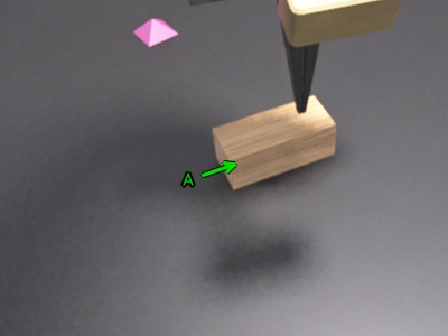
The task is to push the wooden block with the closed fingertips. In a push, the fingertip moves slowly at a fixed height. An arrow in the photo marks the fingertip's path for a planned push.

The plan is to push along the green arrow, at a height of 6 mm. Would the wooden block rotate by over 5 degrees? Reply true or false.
false
